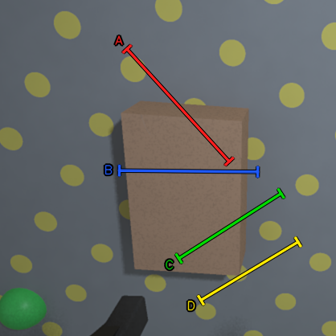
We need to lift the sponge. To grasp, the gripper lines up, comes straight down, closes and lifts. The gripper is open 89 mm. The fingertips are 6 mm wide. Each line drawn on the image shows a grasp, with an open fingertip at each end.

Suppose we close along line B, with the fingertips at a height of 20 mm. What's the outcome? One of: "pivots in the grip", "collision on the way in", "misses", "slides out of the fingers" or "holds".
holds
